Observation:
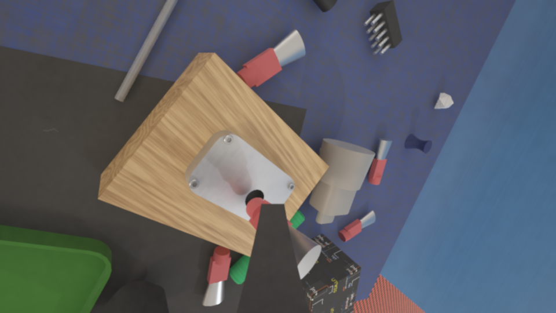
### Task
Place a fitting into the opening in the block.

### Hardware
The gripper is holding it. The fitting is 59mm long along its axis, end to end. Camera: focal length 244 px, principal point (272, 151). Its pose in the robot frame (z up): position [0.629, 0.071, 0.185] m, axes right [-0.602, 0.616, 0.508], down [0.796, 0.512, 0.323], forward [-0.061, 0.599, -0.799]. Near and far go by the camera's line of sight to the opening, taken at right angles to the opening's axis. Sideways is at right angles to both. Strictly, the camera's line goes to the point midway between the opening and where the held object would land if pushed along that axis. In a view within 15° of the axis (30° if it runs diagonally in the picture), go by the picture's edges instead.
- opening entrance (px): (254, 199)
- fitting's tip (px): (254, 206)
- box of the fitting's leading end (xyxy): [245, 197, 263, 215]
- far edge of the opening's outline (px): (260, 205)
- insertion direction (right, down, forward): [-0.51, -0.32, 0.80]
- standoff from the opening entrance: 8.2 mm
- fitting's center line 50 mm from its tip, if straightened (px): (296, 252)
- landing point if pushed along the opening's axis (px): (249, 200)
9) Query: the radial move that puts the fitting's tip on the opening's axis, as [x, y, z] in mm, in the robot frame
[-2.9, 2.8, 0.0]
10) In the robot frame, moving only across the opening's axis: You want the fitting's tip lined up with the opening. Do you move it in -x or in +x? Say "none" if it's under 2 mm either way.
-x
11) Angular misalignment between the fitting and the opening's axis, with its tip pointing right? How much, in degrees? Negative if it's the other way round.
0
